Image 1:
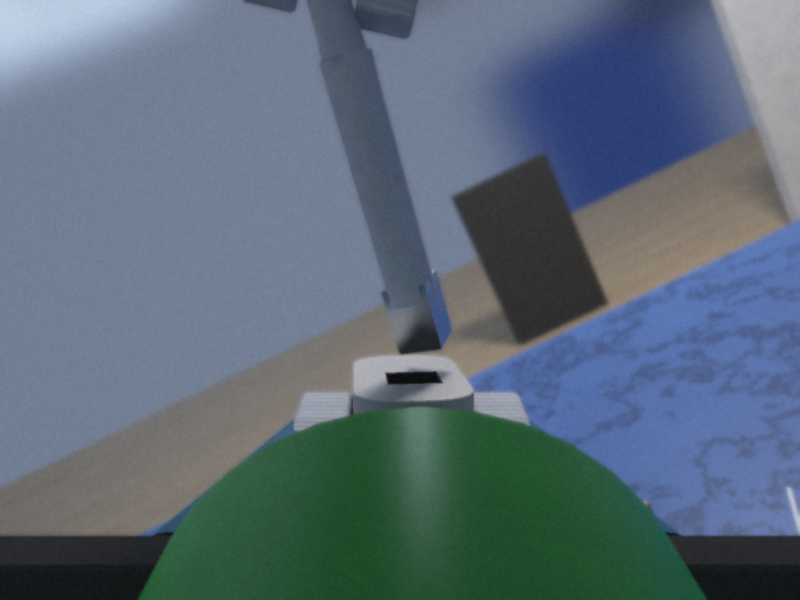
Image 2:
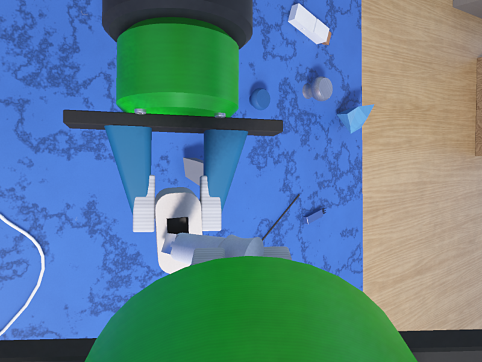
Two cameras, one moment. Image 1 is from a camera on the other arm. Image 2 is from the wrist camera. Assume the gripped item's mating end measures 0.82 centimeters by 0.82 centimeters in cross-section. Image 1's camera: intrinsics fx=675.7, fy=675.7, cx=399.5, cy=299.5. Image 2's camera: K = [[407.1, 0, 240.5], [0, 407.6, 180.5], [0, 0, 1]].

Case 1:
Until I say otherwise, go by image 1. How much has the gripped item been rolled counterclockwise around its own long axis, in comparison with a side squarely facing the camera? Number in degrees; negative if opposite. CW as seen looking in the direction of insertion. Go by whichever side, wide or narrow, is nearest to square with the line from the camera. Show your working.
Across its tip, its midline runs from [407, 345] to [446, 340]
Square to the camera, that would run from [406, 348] to [446, 337]
So it's rolled about 22° clockwise
=> -22
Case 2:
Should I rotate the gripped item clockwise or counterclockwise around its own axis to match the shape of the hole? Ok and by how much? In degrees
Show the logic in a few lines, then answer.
Across its tip, its midline runs from [407, 345] to [446, 340]
Matched to the hole, that would run from [406, 348] to [446, 336]
So it's rolled about 24° clockwise
=> Counterclockwise, 24°
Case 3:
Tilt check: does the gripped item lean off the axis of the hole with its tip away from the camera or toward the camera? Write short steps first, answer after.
If it were straight, the gripped item would be seen about 80° from end-on
It's seen about 68° from end-on
Its tail end leans 80 - 68 = 12° toward the camera, so its tip points away from the camera
=> Away
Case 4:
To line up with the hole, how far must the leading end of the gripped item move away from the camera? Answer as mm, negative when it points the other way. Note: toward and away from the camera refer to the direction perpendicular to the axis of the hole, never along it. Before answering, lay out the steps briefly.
Image 1: tip at [426, 342], hole at [413, 377]
Image 2: tip at [172, 245], hole at [177, 228]
Let g be the gap along the axis, d the offset away from image 1's camera, and s the offset to the right in image 1
s ≈ 2.5 mm
In image 1 it looks 6.4 mm out along the axis: 0.97 g + 0.23 d = 6.4
In image 2 it looks 6.0 mm out along the axis: 0.26 g + 0.9 d - 0.35 s = 6.0
Solving: g = 5.1 mm, d = 6.2 mm
=> -6.2
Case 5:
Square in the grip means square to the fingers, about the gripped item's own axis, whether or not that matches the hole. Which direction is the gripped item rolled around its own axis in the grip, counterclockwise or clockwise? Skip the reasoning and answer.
Clockwise
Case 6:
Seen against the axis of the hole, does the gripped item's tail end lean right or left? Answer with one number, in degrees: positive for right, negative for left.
-14
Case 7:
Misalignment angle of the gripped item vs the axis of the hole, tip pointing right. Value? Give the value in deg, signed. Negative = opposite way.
14
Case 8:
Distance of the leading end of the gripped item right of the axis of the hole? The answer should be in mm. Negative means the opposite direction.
2.5
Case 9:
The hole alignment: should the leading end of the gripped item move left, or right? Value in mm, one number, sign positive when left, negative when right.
2.5
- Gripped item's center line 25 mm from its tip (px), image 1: [390, 214]
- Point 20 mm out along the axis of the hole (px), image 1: [412, 265]
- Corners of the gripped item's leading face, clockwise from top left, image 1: [413, 336], [451, 331], [441, 349], [401, 354]
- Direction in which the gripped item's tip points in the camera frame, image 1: [0.27, 0.91, 0.31]
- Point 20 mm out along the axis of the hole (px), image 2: [182, 240]
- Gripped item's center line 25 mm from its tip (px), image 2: [194, 249]
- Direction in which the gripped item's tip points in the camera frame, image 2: [-0.48, 0.07, 0.88]
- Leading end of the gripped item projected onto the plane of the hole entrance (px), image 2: [171, 241]
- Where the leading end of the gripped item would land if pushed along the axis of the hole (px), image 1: [426, 370]
